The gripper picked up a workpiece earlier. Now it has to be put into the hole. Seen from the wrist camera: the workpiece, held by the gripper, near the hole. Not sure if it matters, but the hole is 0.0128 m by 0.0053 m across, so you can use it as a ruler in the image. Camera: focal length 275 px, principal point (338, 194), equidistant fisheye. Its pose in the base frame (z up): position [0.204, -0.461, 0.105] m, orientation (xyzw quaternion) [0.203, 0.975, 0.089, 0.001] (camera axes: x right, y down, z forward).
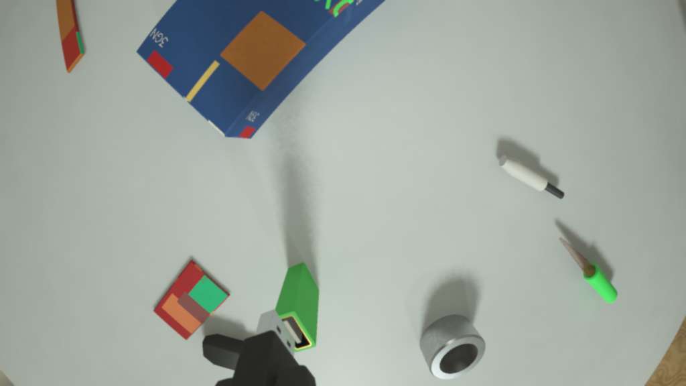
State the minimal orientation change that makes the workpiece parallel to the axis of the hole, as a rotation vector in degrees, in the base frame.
[0, 4, 0]
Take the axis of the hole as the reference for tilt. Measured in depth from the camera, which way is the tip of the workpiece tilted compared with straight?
Away from the camera
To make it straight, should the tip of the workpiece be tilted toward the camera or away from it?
The tip should be tilted 3° toward the camera.
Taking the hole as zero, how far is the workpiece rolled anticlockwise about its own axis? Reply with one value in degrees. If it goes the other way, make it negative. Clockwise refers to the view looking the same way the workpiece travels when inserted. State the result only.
0
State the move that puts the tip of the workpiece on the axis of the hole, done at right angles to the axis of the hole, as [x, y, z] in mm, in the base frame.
[-0.1, 8.1, 0.0]
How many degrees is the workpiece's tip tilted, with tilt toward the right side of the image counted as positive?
-3°
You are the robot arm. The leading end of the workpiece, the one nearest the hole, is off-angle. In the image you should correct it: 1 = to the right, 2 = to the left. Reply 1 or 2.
1
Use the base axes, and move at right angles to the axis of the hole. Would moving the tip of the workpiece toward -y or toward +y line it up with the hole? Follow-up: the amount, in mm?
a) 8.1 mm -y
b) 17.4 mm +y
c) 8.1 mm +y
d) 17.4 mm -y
c
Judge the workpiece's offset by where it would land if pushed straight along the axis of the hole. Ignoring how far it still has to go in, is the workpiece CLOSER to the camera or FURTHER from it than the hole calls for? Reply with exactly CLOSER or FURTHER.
CLOSER
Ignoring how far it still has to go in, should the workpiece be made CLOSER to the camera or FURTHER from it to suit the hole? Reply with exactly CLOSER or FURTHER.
FURTHER
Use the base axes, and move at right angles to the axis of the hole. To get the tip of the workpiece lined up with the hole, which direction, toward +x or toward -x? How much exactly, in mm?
-x, 0.1 mm
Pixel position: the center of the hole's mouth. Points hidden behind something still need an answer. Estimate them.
(294, 333)
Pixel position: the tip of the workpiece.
(278, 327)
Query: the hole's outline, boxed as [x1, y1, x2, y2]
[277, 315, 311, 349]
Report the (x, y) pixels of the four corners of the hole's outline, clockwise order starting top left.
(277, 320), (292, 315), (311, 344), (296, 349)
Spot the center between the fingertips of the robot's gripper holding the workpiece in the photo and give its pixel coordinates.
(264, 378)
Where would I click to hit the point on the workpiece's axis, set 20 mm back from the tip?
(270, 377)
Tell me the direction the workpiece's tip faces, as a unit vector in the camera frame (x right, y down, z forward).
[-0.10, -0.14, 0.98]
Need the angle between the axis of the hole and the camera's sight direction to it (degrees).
40 degrees
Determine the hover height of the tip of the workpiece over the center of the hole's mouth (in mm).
6.8 mm
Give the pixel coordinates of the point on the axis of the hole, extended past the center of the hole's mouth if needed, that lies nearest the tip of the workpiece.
(292, 347)
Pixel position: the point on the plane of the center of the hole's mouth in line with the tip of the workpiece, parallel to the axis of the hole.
(281, 313)
